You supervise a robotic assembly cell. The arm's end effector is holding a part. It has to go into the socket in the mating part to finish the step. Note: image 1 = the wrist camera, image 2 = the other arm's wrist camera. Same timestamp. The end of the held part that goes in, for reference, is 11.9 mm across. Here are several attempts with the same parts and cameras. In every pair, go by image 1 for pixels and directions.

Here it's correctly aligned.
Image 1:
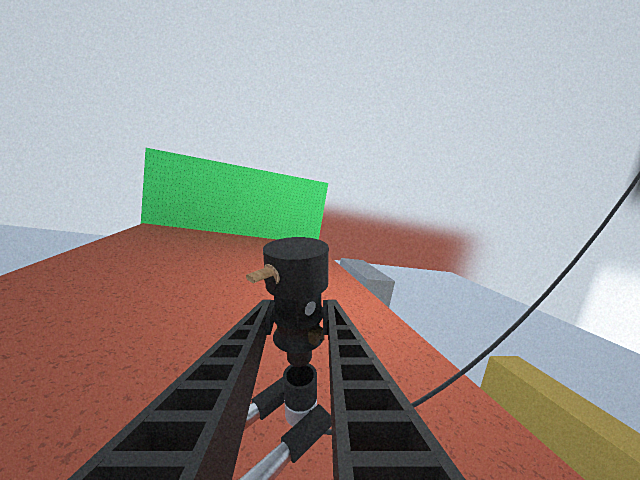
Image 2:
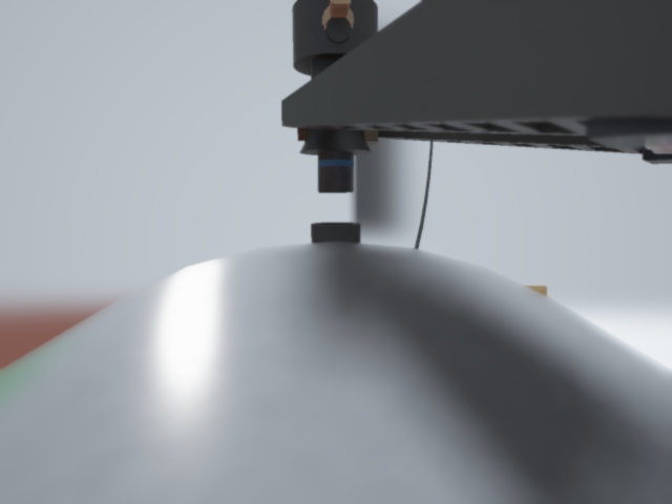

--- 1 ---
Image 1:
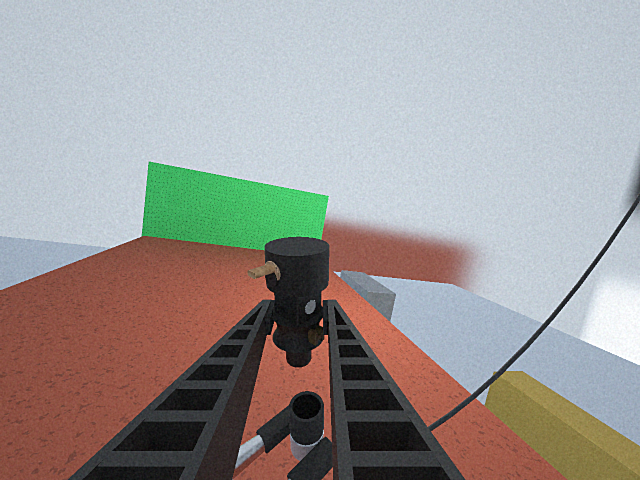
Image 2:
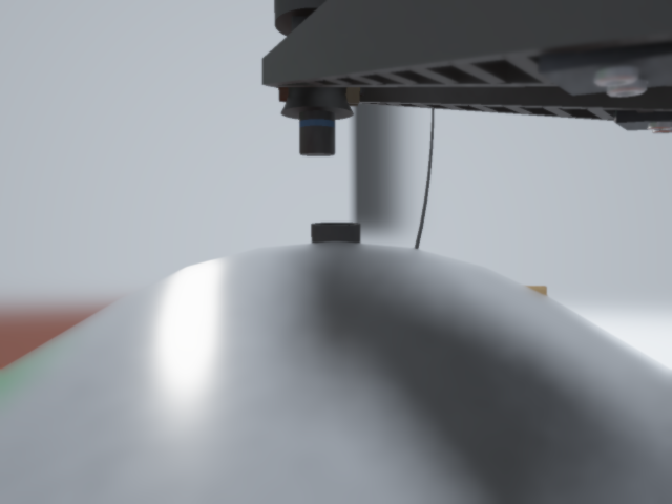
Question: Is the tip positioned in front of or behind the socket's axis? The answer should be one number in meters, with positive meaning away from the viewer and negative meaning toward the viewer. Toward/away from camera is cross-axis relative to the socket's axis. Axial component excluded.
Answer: +0.0052

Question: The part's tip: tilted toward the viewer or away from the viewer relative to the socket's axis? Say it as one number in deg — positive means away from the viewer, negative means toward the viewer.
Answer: 0.0

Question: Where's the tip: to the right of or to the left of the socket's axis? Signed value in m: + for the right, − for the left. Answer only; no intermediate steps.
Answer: -0.0031

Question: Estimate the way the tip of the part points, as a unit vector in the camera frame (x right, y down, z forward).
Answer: [-0.01, 0.96, 0.28]

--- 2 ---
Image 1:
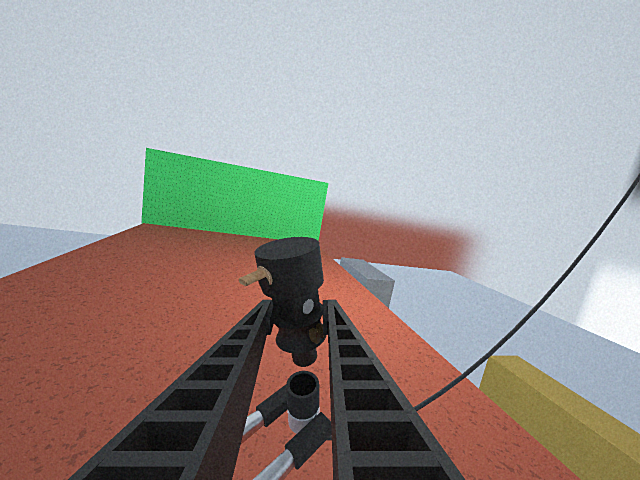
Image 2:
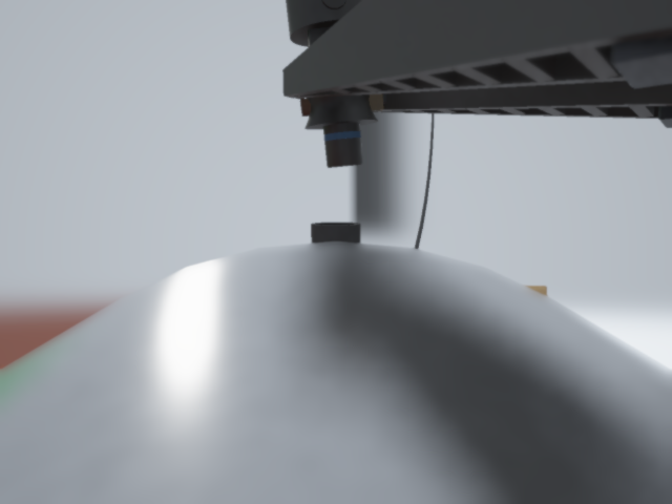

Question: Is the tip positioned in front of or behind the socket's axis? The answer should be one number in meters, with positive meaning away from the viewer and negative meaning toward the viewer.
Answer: -0.0028

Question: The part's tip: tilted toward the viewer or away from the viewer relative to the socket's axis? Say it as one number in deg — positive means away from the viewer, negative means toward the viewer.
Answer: -1.7

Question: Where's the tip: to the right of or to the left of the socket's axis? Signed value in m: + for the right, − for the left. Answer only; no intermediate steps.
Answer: +0.0014

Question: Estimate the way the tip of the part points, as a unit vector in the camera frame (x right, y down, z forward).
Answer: [0.11, 0.95, 0.30]

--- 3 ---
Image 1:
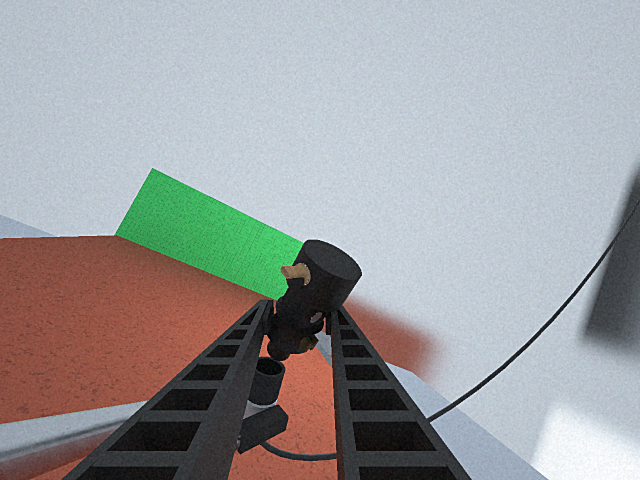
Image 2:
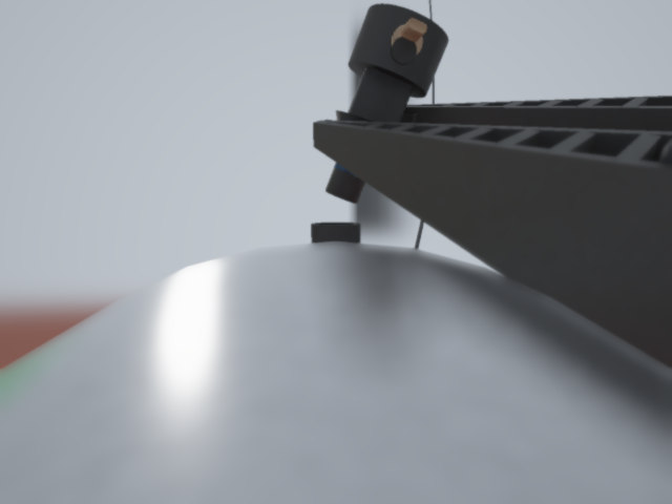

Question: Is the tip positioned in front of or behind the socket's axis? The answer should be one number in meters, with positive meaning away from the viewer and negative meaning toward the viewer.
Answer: -0.0002

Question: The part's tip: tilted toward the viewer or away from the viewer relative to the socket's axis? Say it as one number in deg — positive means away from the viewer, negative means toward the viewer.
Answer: +18.7

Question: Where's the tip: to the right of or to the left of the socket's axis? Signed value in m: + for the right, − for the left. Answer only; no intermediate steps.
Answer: +0.0024

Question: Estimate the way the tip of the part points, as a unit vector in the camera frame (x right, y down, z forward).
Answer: [-0.45, 0.82, 0.36]

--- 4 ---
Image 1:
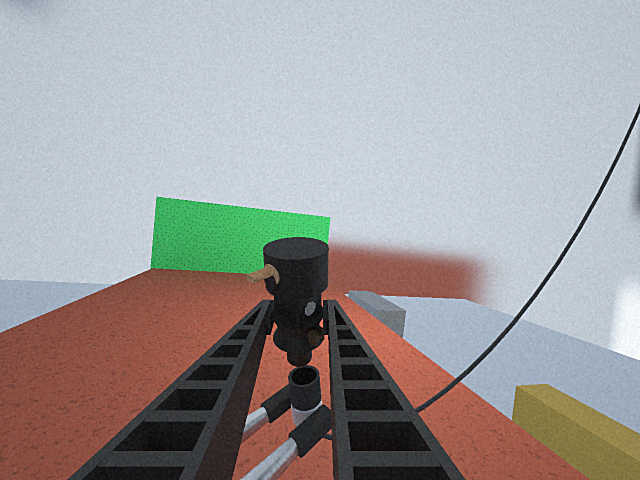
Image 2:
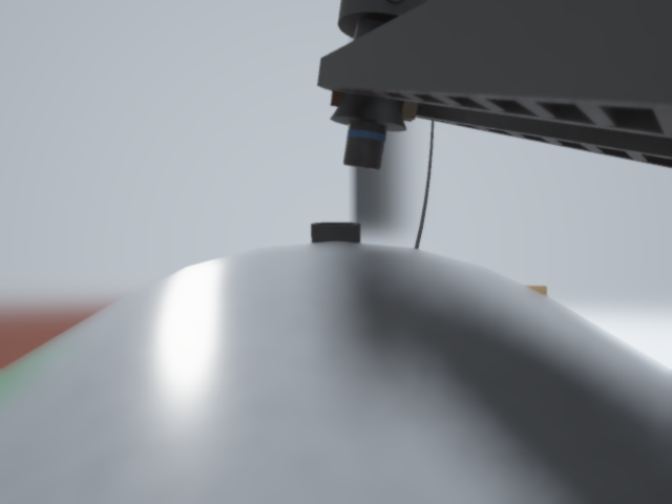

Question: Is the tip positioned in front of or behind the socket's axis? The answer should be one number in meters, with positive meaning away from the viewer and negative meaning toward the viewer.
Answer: -0.0108

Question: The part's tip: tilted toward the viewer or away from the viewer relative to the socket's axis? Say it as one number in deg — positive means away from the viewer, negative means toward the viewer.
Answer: +8.2

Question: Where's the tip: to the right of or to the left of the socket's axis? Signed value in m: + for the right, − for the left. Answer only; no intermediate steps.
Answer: -0.0013

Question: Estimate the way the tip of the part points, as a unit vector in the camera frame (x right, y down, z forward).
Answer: [0.00, 0.95, 0.32]
